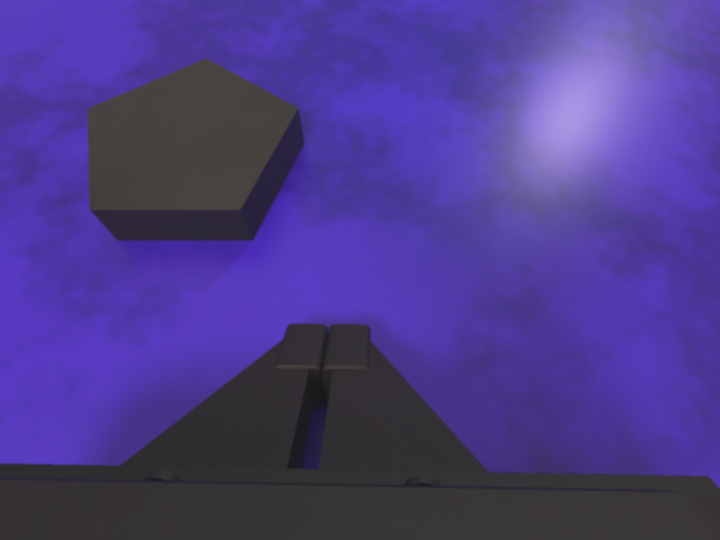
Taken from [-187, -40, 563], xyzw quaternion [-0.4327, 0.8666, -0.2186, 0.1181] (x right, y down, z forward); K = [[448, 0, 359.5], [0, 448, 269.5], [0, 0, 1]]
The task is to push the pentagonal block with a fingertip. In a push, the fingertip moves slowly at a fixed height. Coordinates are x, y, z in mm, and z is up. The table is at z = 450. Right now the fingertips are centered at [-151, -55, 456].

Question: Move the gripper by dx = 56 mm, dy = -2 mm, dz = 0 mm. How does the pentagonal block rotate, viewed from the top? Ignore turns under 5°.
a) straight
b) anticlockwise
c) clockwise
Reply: a

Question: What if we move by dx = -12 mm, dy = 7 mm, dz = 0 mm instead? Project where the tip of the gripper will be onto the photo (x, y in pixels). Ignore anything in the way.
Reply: [334, 401]

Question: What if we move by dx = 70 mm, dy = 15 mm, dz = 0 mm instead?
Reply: [155, 195]
